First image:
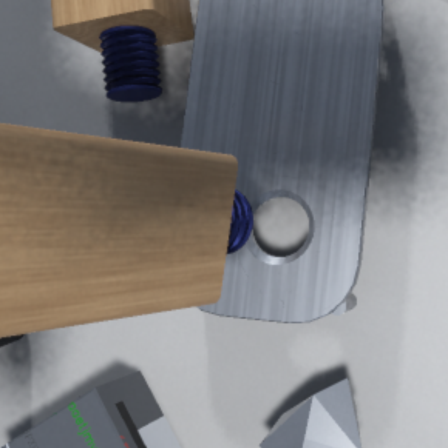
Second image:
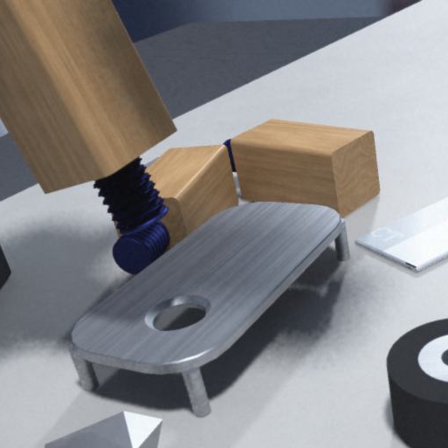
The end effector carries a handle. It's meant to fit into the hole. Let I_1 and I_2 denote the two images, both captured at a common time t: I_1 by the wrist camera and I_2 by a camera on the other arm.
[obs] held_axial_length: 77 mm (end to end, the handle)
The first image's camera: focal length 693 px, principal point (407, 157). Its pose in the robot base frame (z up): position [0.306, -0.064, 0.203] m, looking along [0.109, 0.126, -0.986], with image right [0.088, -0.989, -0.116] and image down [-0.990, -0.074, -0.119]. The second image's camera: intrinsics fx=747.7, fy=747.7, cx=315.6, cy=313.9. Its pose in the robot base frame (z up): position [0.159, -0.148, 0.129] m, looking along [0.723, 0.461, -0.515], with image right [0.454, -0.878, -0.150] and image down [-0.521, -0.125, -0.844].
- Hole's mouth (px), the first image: (277, 227)
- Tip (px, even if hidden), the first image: (226, 220)
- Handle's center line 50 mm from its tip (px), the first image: (39, 220)
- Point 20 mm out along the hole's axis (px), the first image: (253, 225)
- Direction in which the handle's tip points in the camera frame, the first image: [0.37, 0.09, 0.93]
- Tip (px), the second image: (144, 222)
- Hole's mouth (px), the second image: (178, 312)
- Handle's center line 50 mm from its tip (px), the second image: (51, 52)
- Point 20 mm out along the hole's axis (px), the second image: (161, 253)
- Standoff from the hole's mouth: 30 mm
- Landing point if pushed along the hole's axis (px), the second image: (170, 310)
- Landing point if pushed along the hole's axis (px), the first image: (266, 224)

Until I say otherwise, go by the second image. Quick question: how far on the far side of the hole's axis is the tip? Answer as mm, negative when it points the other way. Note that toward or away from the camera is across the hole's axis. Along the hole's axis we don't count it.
3

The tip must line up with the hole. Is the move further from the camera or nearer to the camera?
Nearer

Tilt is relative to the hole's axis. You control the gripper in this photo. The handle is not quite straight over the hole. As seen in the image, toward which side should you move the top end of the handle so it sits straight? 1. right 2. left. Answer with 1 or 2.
1

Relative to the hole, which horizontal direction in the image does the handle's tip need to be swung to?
Left

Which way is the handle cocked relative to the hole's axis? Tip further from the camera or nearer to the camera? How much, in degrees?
Nearer, 9°

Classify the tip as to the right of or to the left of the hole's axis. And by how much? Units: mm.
Left, 2 mm

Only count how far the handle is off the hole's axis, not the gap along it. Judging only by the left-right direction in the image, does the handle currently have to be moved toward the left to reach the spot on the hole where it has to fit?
No
